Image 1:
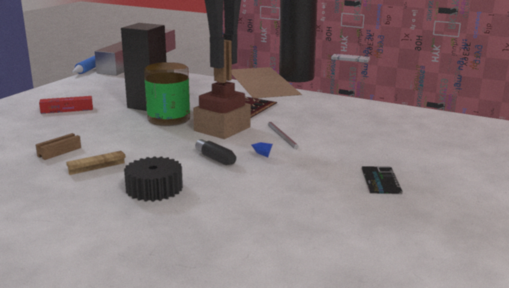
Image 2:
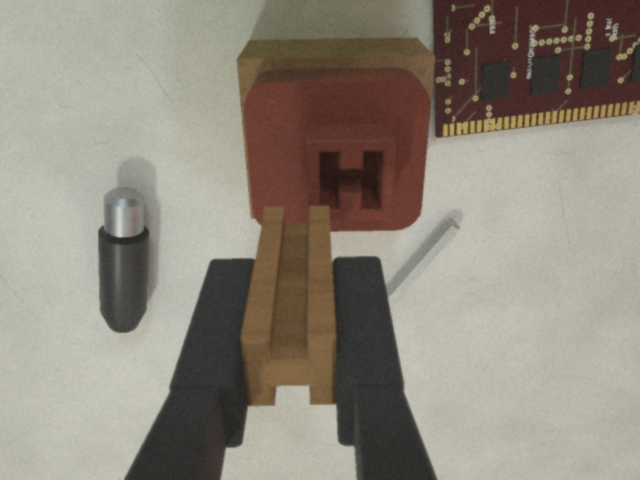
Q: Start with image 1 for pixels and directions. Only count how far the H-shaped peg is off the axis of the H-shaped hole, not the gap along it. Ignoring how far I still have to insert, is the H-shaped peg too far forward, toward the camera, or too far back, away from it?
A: It's too far forward.

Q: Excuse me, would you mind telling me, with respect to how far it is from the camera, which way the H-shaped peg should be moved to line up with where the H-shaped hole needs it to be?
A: Farther from the camera
